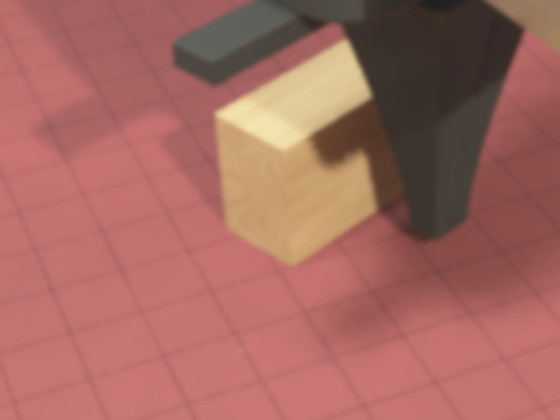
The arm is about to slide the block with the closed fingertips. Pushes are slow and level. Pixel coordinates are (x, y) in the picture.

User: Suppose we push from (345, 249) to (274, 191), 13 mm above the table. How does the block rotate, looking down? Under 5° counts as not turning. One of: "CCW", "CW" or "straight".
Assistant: CW
